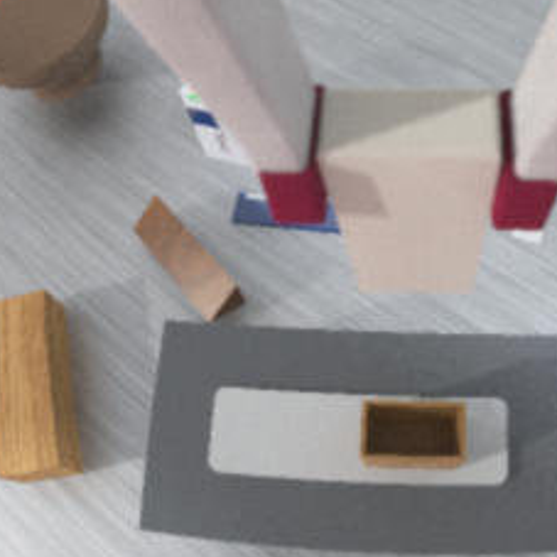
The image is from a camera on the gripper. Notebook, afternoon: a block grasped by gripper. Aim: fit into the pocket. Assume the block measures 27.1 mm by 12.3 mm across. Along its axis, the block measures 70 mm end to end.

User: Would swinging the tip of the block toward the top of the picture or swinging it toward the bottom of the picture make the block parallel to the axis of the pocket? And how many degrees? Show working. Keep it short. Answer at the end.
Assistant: Tip at (416, 269)
50 mm back along its center line: (412, 178)
If it were straight, that would be at (425, 161)
The difference has a component of 16.9 px toward the bottom of the picture
At about 4.82 px/mm, that's 16.9 / 4.82 = 3.5 mm
Its top leans asin(3.5 / 50) = 4° that way, so its tip points toward the top of the picture
Final answer: 4° down

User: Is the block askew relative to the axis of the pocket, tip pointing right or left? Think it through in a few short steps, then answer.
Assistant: Tip at (416, 269)
50 mm back along its center line: (412, 178)
If it were straight, that would be at (425, 161)
The difference has a component of 13.7 px left
At about 5.64 px/mm, that's 13.7 / 5.64 = 2.4 mm
Its top leans asin(2.4 / 50) = 3° that way, so its tip points right
Final answer: right

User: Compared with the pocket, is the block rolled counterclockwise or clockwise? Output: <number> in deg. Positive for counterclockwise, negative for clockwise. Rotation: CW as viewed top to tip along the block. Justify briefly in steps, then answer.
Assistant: Across its tip, its midline runs from (365, 268) to (468, 270)
Matched to the pocket, that would run from (365, 268) to (468, 270)
So it's rolled about 0°
Final answer: 0

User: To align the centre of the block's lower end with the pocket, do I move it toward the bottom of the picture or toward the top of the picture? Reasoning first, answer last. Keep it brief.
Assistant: Tip at (416, 269), pocket at (413, 430)
Gap along the axis ≈ 72.0 mm
Pushed straight in, it lands at (409, 349)
Its miss has a component of 81.1 px toward the top of the picture
Scale that way ≈ 2.85 px/mm
Offset = 81.1 / 2.85 = 28.5 mm
Final answer: down
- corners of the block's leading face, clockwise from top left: (366, 248), (468, 249), (468, 290), (364, 289)
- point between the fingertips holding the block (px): (410, 181)
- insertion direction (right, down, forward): [-0.01, 0.46, 0.89]
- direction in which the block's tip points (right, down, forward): [0.04, 0.39, 0.92]
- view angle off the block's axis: 19°
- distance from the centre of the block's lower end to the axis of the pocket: 28.5 mm
